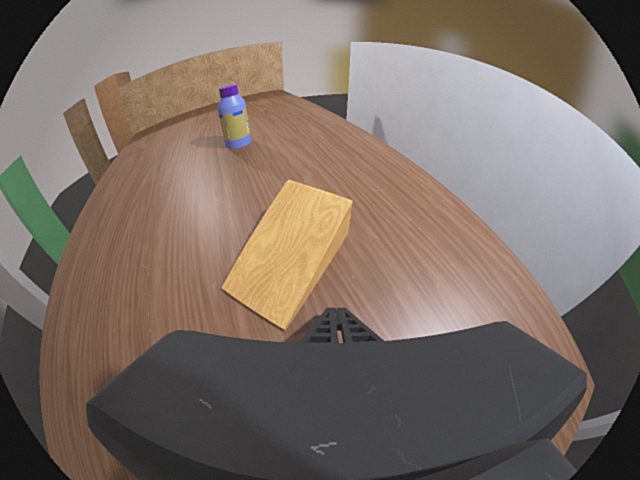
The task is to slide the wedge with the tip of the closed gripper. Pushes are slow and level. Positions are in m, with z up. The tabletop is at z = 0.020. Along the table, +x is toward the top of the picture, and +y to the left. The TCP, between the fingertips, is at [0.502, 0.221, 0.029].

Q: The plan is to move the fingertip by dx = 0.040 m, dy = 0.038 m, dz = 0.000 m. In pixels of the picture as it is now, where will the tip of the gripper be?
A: [280, 257]

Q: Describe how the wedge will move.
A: It slides, and turns clockwise by about 35° (seen from above).
